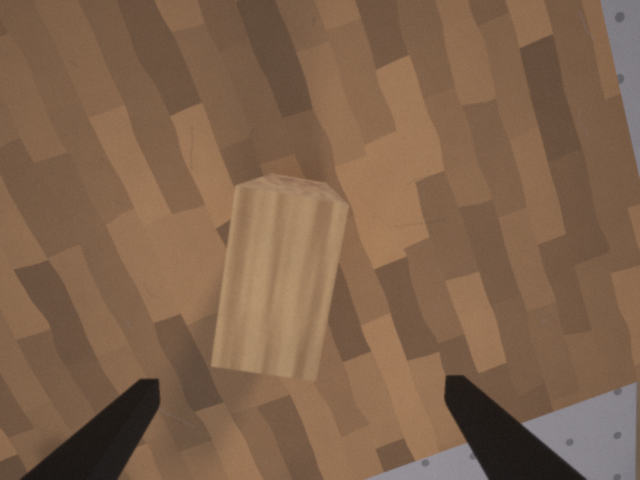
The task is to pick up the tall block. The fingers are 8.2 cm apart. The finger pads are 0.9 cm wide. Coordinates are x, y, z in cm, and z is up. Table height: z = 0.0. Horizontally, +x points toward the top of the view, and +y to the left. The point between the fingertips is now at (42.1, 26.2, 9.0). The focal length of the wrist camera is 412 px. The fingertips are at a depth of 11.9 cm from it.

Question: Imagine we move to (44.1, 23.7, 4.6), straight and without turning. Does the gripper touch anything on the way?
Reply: Yes.

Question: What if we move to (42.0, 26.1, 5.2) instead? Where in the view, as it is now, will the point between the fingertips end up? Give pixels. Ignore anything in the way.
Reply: (307, 335)

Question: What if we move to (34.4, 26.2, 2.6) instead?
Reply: (305, 464)

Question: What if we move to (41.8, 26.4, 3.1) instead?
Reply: (300, 321)
